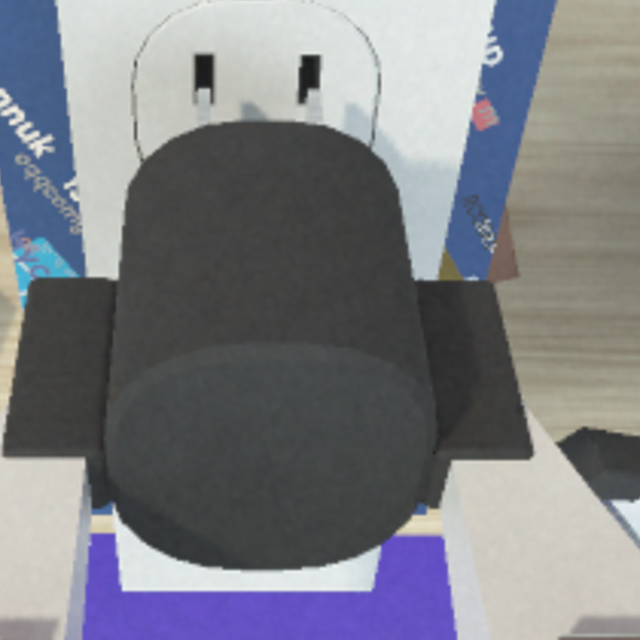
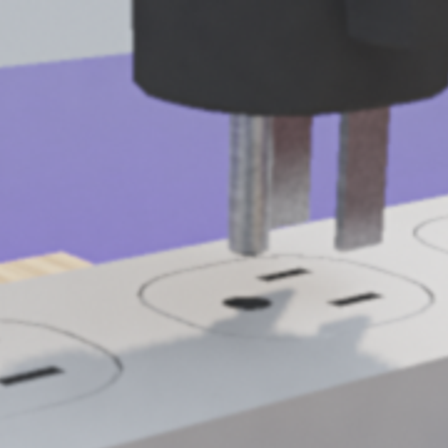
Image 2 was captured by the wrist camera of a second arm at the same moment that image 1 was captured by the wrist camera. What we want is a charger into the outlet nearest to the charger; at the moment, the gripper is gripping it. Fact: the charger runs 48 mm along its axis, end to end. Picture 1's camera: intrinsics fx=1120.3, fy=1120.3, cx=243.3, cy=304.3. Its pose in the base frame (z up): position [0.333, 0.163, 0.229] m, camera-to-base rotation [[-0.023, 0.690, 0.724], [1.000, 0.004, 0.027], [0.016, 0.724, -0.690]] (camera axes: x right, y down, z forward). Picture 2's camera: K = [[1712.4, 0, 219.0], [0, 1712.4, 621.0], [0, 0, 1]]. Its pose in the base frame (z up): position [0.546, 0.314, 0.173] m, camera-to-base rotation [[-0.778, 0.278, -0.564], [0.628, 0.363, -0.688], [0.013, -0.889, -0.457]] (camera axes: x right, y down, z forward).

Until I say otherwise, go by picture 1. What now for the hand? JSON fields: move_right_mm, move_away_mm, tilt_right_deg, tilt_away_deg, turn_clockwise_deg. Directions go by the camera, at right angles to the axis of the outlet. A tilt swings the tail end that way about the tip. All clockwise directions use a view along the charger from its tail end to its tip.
{"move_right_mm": 0.0, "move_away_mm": 0.0, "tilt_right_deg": 0, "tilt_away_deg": 0, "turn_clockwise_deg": 0}

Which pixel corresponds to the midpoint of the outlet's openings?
[255, 114]

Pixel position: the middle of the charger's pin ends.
[256, 144]

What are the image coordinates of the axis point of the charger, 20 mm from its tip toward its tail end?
[261, 259]

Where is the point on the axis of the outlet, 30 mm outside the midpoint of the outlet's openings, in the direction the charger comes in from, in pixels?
[262, 286]

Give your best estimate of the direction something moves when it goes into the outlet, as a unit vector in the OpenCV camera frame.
[-0.02, -0.72, 0.69]

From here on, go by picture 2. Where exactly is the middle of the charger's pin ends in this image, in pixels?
[287, 243]

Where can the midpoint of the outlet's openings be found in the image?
[286, 294]

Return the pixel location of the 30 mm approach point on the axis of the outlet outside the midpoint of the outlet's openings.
[294, 23]

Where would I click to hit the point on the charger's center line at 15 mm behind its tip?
[292, 109]

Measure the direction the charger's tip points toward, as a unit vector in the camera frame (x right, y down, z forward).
[-0.01, 0.89, 0.46]

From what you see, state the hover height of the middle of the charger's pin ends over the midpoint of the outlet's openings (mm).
5.9

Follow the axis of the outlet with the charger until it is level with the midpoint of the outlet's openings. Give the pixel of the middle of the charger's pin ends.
[286, 294]

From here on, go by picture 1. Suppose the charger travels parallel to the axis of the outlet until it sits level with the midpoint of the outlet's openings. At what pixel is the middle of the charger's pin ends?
[255, 114]
